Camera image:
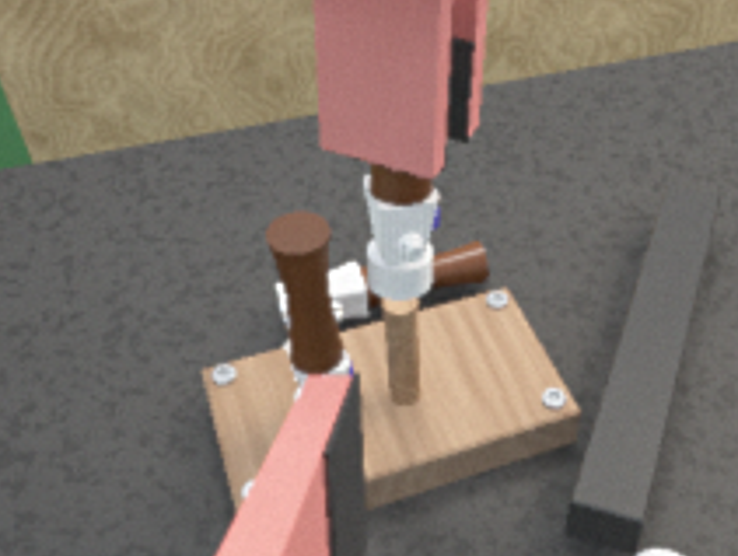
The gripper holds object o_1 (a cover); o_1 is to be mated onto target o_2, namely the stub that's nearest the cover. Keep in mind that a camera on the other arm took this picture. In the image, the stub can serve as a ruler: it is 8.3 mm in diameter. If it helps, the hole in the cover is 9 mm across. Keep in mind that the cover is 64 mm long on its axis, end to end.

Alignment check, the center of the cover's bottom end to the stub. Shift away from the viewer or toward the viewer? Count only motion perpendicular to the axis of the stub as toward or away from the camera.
Away
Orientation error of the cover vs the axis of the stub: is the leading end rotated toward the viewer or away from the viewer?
Toward
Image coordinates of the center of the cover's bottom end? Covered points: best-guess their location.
(399, 280)
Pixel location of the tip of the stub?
(399, 301)
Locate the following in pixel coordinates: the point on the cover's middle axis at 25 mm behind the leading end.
(400, 186)
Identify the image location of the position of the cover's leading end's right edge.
(431, 280)
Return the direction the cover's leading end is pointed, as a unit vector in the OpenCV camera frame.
[-0.08, 0.77, 0.64]
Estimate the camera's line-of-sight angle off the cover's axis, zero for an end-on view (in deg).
51°
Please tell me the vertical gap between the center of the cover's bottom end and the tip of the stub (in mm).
12.7 mm
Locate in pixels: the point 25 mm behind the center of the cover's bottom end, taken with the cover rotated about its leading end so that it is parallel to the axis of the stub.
(394, 193)
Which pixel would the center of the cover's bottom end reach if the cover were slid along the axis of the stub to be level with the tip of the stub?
(401, 319)
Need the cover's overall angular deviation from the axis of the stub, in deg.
6°
